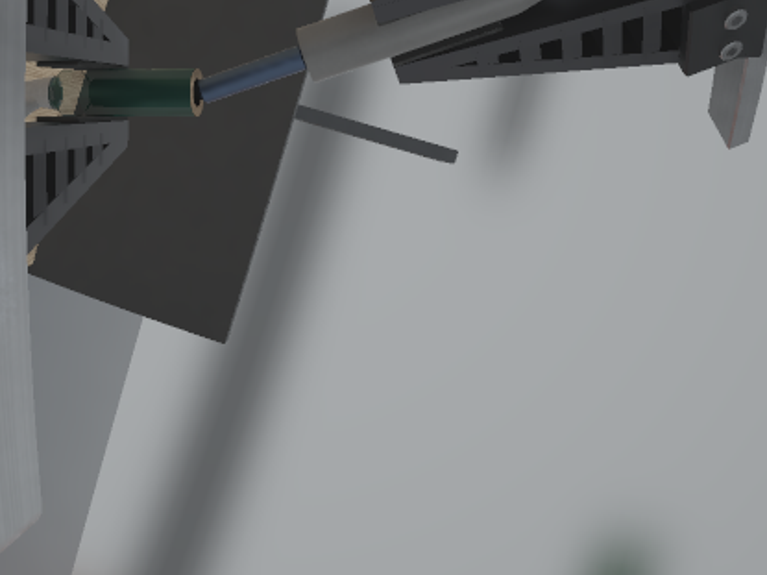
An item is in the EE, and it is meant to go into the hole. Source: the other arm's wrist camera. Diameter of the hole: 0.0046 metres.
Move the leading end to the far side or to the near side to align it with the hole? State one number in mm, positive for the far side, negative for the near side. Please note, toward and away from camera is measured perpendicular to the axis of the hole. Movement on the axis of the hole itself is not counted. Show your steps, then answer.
Leading end at (200, 92), hole at (197, 92)
Gap along the axis ≈ 0.5 mm
Pushed straight in, it lands at (197, 92)
Its miss has a component of 0.0 px to the near side
Scale that way ≈ 1.8 px/mm
Offset = 0.0 / 1.8 = 0.0 mm
Answer: 0.0
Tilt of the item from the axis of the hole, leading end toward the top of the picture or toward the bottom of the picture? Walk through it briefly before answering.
Leading end at (200, 92)
30 mm back along its center line: (379, 30)
If it were straight, that would be at (389, 92)
The difference has a component of 61.4 px toward the top of the picture
At about 6.51 px/mm, that's 61.4 / 6.51 = 9.4 mm
Its rear end leans asin(9.4 / 30) = 18° that way, so its leading end points toward the bottom of the picture
Answer: down
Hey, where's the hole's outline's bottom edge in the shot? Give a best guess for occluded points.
(197, 107)
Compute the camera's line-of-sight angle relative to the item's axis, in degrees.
76°
